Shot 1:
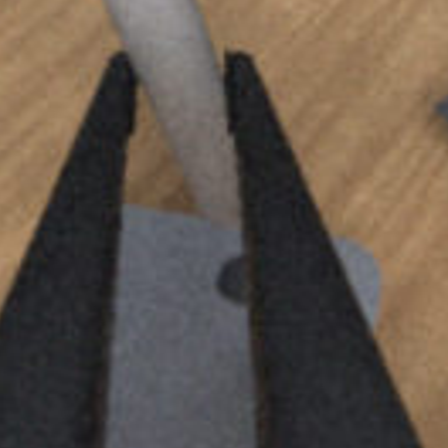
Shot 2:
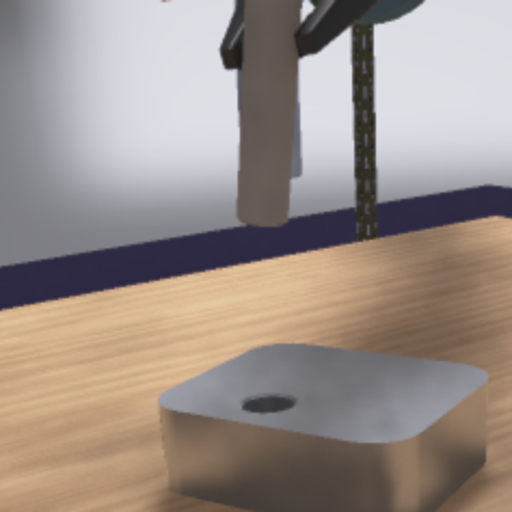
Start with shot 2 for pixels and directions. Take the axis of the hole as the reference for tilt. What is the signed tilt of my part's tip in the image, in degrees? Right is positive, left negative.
-7°
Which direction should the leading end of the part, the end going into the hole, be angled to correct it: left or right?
right
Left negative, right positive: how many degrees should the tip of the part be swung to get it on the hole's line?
7°
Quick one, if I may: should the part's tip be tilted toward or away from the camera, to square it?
Toward
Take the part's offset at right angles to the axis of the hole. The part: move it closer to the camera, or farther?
Closer
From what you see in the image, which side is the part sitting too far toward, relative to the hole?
The right
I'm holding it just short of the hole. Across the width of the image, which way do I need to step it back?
To the left.
